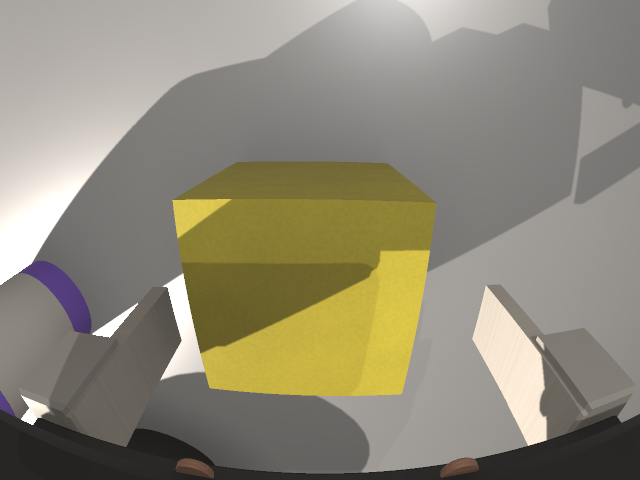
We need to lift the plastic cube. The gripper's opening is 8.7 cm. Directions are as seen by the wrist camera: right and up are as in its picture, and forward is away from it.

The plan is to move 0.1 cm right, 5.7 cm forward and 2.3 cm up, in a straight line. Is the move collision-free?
No.

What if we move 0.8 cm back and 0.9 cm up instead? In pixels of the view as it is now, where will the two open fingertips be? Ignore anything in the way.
(161, 287) and (493, 285)

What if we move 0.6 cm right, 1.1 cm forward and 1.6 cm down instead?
(211, 354) and (476, 349)
